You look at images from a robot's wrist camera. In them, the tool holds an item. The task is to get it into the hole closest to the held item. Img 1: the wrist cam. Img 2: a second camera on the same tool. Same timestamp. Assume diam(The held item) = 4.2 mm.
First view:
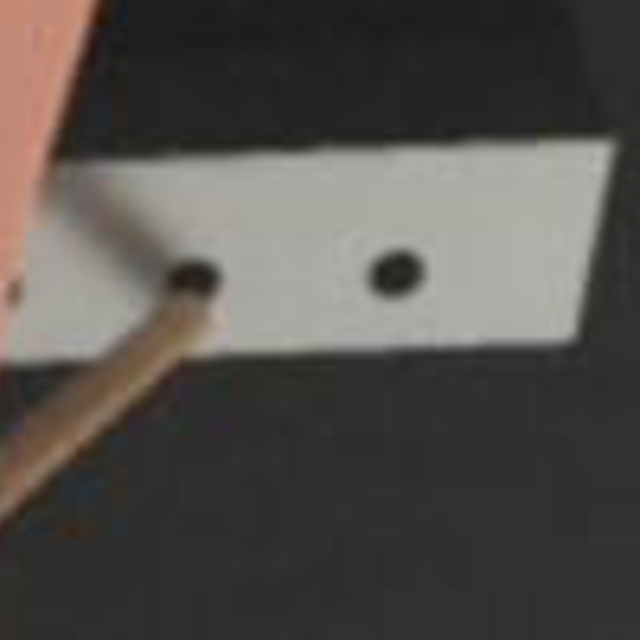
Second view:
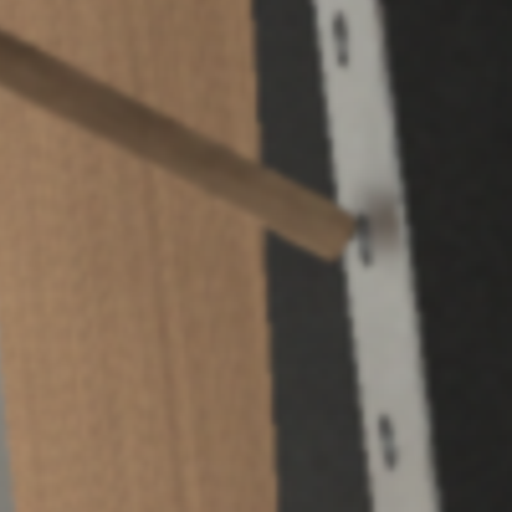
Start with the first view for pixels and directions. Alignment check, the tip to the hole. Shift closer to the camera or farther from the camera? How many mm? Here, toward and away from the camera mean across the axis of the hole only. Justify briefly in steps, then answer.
The first view: tip at (190, 312), hole at (193, 282)
The second view: tip at (344, 238), hole at (364, 239)
Let g be the gap along the axis, d the offset away from the first view's camera, and s the offset to the right in the first view
s ≈ -0.6 mm
In the first view it looks 2.3 mm out along the axis: 0.56 g + 0.83 d = 2.3
In the second view it looks 1.6 mm out along the axis: 0.97 g + 0.25 d - 0.03 s = 1.6
Solving: g = 1.1 mm, d = 2.0 mm
=> 2.0 mm closer
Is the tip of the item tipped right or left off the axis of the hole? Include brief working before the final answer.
Tip at (190, 312)
20 mm back along its center line: (68, 418)
If it were straight, that would be at (211, 465)
The difference has a component of 134.9 px left
At about 13.35 px/mm, that's 134.9 / 13.35 = 10.1 mm
Its tail end leans asin(10.1 / 20) = 30° that way, so its tip points right
=> Right
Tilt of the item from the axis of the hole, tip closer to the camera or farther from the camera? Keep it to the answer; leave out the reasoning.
Farther
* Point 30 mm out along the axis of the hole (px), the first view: (227, 518)
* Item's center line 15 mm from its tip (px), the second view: (185, 155)
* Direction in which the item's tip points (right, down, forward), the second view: [0.86, 0.46, 0.23]
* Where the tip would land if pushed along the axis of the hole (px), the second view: (357, 236)
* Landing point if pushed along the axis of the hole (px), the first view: (189, 305)
